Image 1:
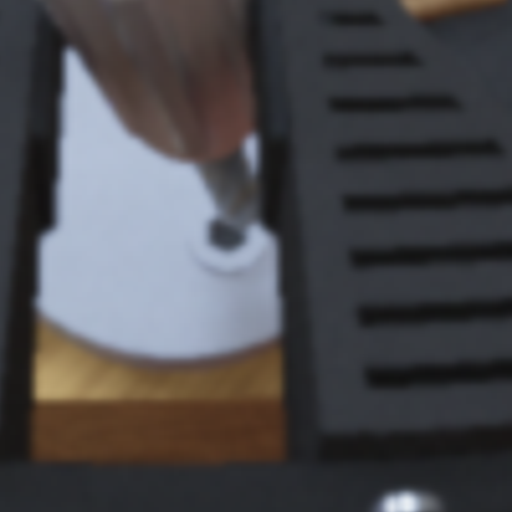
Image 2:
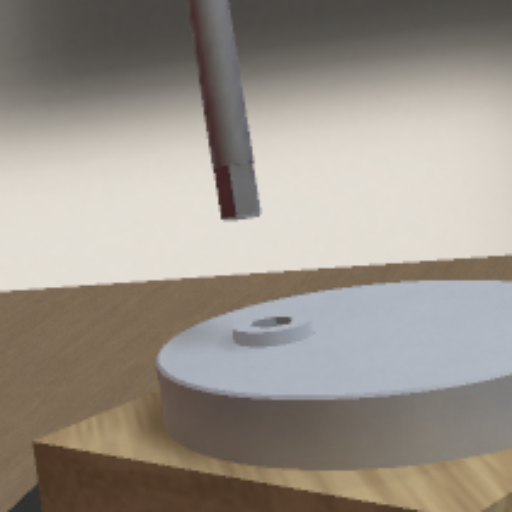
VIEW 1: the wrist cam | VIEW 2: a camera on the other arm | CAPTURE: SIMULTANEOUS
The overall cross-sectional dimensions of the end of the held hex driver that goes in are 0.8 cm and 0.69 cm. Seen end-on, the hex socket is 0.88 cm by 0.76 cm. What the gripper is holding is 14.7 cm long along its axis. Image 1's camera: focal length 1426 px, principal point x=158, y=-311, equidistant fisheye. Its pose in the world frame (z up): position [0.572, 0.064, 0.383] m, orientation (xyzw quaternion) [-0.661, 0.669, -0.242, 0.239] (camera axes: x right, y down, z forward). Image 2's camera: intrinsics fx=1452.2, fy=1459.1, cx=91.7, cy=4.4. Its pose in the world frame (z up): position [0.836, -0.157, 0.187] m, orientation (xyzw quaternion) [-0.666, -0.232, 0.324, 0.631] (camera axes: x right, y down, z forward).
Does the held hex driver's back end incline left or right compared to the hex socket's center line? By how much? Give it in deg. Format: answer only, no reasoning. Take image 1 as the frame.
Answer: 6° left
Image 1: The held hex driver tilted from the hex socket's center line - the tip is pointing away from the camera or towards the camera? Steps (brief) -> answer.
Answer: Tip at x=242, y=210
50 mm back along its center line: x=215, y=146
If it were straight, that would be at x=260, y=98
The difference has a component of 51.3 px towards the camera
At about 6.45 px/mm, that's 51.3 / 6.45 = 8.0 mm
Its back end leans asin(8.0 / 50) = 9° that way, so its tip points away from the camera
Answer: Away
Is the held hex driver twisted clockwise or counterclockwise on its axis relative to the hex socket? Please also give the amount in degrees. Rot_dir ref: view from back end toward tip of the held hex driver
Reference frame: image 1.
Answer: 1° clockwise
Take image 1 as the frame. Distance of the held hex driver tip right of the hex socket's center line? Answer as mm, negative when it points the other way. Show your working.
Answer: Tip at x=242, y=210, hex socket at x=227, y=232
Gap along the axis ≈ 19.9 mm
Pushed straight in, it lands at x=236, y=244
Its miss has a component of 11.0 px right
Scale that way ≈ 5.38 px/mm
Offset = 11.0 / 5.38 = 2.0 mm
Answer: +2.0
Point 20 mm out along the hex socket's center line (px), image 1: x=232, y=197
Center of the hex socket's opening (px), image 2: x=271, y=322
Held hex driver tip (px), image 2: x=241, y=218
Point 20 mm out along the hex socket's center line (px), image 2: x=256, y=216
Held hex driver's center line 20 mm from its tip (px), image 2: x=225, y=114
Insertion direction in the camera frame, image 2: [0.14, 0.99, -0.01]
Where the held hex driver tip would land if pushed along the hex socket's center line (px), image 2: x=256, y=323
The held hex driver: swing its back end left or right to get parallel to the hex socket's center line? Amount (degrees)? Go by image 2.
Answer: 1° right
